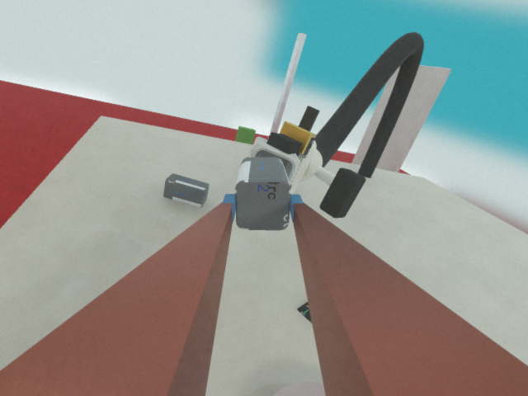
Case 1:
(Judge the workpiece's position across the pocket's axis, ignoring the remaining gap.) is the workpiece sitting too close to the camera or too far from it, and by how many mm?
too close to the camera, 2.1 mm
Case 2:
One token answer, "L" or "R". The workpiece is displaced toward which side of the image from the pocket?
L
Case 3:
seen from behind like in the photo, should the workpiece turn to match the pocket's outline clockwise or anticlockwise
clockwise
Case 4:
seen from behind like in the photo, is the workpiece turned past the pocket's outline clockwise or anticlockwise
anticlockwise
